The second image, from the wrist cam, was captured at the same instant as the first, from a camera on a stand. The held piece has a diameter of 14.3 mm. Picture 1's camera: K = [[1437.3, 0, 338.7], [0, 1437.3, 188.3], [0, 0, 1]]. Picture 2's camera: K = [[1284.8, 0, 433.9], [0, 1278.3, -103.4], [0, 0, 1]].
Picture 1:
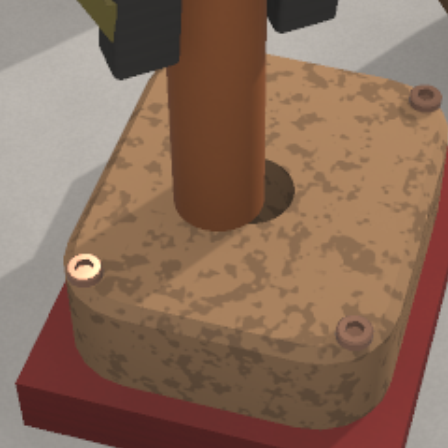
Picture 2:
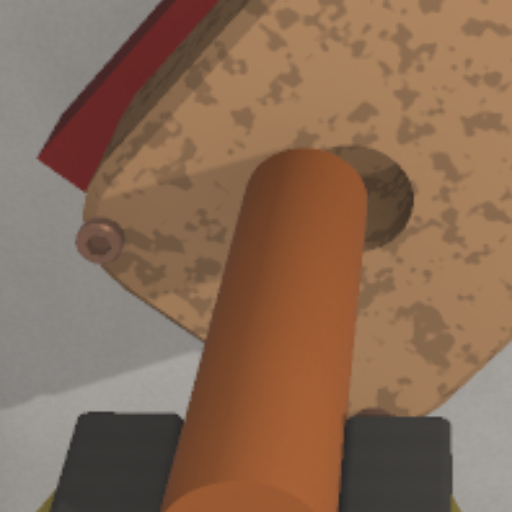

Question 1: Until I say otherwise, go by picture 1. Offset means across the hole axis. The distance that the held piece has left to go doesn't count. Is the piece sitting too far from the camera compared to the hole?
No
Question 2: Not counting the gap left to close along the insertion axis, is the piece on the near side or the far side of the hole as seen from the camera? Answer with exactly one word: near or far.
near
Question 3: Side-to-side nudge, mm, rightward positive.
4.8 mm
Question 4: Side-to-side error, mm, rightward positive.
-4.8 mm
